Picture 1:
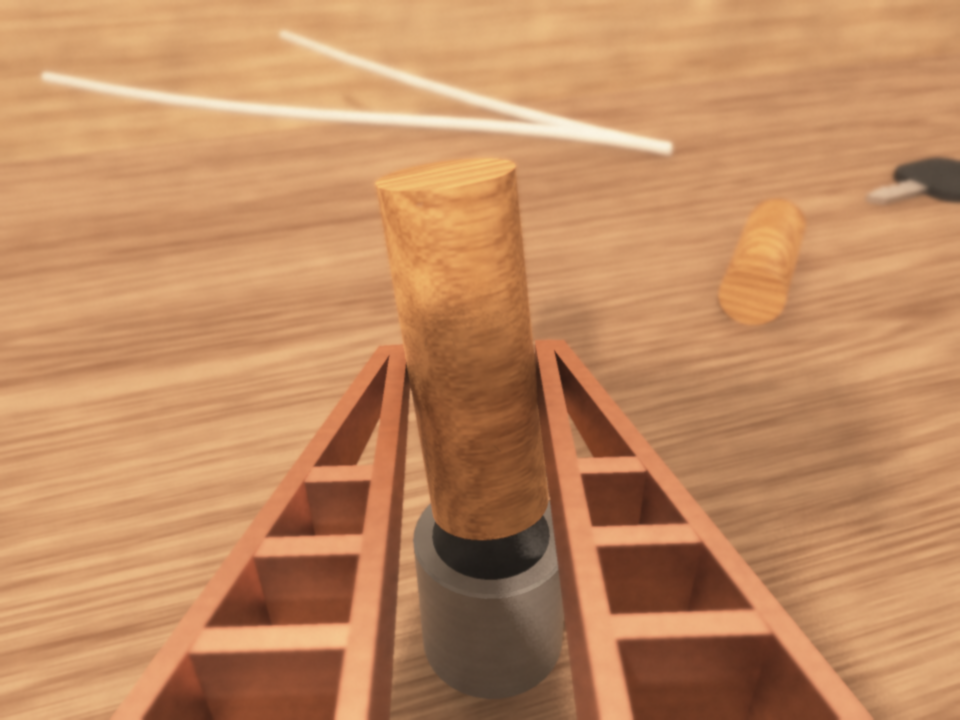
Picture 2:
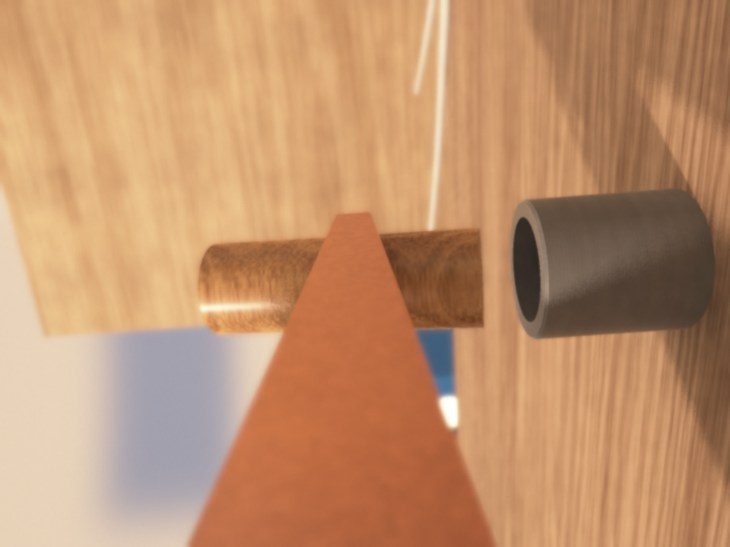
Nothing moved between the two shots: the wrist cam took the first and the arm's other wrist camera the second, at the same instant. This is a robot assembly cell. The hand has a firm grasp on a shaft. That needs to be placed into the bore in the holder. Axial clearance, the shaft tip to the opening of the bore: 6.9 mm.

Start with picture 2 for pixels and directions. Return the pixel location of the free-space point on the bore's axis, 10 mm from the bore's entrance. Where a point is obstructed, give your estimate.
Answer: [459, 274]

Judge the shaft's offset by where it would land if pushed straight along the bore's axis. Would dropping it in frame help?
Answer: No

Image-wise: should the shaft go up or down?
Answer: Up

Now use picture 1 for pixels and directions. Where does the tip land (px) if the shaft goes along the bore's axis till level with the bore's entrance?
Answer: [490, 539]

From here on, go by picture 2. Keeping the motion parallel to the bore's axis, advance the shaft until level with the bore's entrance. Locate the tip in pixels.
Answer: [527, 274]

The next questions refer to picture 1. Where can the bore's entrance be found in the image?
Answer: [490, 532]

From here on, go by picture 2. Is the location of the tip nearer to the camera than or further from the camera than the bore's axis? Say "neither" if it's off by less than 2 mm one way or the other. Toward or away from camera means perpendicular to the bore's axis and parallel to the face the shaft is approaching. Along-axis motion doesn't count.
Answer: neither

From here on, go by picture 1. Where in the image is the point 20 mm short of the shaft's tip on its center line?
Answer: [471, 364]

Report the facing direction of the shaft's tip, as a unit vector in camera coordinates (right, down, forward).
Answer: [0.12, 0.90, 0.41]

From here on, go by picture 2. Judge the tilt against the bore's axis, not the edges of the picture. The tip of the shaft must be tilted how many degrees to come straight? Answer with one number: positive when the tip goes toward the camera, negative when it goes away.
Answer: -11.6°

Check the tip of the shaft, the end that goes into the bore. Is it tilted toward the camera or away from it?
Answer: Toward the camera

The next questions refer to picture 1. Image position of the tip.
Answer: [490, 502]

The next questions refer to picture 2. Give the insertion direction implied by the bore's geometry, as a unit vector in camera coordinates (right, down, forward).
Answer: [1.00, -0.07, -0.02]

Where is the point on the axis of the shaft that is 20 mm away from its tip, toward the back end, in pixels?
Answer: [352, 283]

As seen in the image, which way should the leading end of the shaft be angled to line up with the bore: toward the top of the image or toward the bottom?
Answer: top

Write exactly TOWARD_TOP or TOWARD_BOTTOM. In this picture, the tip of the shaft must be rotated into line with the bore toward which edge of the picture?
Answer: TOWARD_TOP

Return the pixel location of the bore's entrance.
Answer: [525, 269]

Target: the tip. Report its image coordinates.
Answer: [481, 277]

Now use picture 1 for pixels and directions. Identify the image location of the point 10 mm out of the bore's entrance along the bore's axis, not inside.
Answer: [489, 479]

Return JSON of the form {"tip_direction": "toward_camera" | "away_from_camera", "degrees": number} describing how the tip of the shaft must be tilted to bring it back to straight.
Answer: {"tip_direction": "away_from_camera", "degrees": 10.4}
